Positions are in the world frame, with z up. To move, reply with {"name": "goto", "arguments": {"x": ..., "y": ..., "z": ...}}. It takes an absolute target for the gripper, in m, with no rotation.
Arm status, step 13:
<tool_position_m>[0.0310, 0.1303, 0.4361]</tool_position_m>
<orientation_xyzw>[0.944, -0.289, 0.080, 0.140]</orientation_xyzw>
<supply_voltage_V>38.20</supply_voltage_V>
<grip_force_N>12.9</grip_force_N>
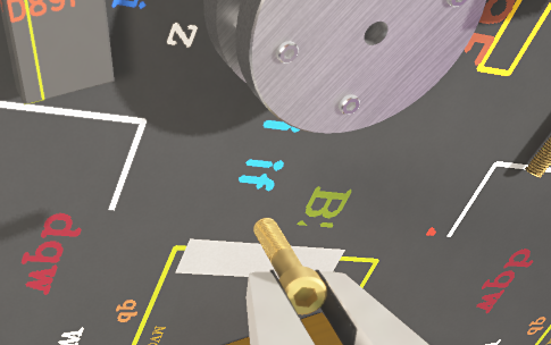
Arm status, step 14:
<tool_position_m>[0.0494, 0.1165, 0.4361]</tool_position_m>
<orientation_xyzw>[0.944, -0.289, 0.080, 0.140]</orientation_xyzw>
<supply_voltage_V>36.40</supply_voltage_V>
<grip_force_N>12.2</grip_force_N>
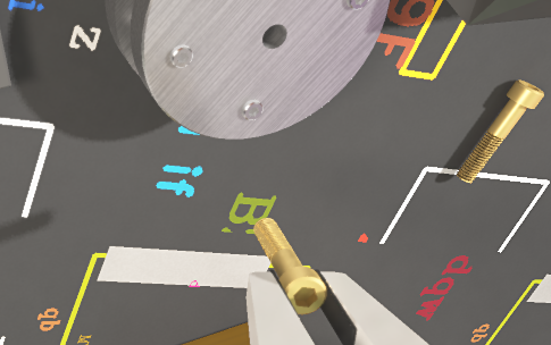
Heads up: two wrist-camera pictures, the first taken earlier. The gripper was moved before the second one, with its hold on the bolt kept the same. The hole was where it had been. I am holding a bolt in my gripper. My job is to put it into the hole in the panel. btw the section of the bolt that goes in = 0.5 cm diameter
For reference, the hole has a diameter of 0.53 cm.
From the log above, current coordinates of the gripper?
[0.0494, 0.1165, 0.4361]
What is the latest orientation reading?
[0.944, -0.289, 0.080, 0.140]
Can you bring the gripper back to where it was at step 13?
{"name": "goto", "arguments": {"x": 0.0310, "y": 0.1303, "z": 0.4361}}
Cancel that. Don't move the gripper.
{"name": "goto", "arguments": {"x": 0.0494, "y": 0.1165, "z": 0.4361}}
